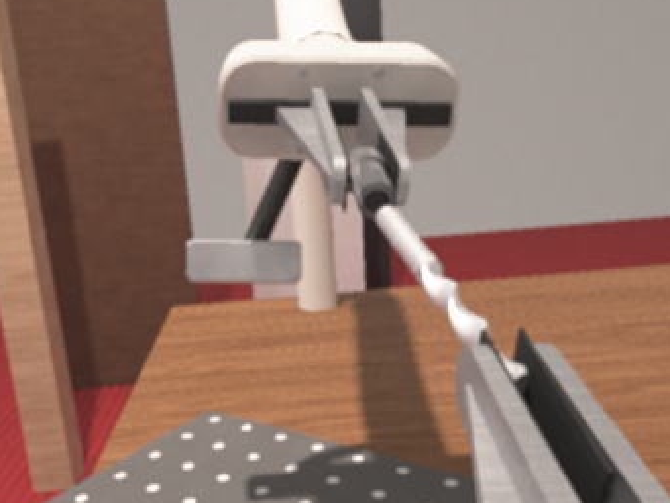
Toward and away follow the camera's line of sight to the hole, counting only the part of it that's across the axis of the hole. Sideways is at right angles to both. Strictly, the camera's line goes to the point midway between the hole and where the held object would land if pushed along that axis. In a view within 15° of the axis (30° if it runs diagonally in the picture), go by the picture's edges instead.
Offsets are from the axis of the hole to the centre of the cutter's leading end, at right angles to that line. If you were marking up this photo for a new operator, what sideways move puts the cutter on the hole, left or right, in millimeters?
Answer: Left, 1 mm

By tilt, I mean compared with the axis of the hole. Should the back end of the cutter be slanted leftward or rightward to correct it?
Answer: It should be slanted leftward.

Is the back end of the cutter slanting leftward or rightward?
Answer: It slants rightward.

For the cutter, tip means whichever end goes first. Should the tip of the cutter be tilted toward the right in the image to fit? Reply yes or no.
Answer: yes

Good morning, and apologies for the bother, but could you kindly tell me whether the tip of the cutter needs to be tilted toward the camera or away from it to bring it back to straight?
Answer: Away

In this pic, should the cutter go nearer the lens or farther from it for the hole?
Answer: Nearer

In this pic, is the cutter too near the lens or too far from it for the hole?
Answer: Too far
